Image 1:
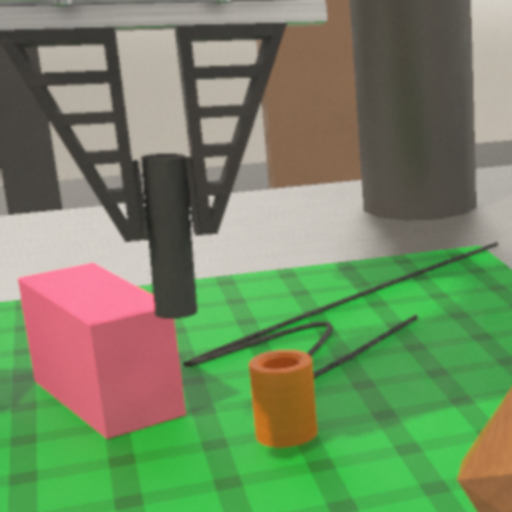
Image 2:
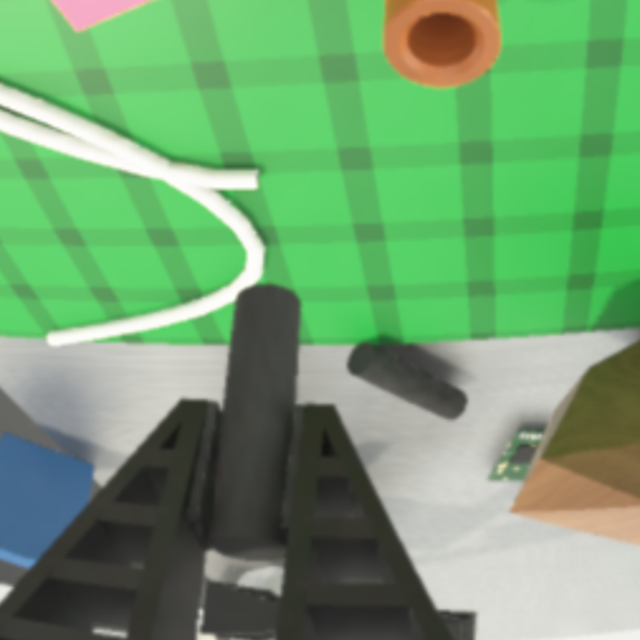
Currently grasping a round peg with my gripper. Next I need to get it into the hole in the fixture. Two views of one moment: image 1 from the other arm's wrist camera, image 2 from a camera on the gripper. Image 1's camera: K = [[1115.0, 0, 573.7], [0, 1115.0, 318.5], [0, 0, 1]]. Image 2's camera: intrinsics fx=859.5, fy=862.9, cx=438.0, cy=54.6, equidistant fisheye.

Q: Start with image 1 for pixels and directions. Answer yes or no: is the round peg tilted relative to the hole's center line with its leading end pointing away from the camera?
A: no

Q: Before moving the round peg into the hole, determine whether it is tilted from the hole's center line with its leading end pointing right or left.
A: left

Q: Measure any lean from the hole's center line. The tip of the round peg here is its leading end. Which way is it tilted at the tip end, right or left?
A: left

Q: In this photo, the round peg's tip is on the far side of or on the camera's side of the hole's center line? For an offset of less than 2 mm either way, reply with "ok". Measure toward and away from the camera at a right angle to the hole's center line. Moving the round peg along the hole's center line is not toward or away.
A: camera's side

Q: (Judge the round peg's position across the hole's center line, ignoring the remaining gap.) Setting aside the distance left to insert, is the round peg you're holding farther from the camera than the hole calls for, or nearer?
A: Nearer

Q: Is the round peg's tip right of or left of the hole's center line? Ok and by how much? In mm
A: left, 26 mm

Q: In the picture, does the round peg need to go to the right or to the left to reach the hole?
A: It needs to go to the right.
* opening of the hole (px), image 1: (280, 360)
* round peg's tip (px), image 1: (176, 312)
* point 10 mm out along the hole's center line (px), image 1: (277, 329)
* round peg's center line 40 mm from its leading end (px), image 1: (163, 158)
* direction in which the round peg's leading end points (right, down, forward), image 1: [-0.03, 0.95, 0.30]
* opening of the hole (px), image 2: (442, 45)
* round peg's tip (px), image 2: (268, 303)
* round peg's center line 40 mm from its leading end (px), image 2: (250, 546)
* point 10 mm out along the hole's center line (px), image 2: (443, 90)
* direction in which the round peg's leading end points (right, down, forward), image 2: [-0.05, -0.62, 0.78]
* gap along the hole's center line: 28 mm
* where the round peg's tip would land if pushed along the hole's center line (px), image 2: (285, 169)
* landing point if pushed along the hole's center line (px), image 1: (188, 411)
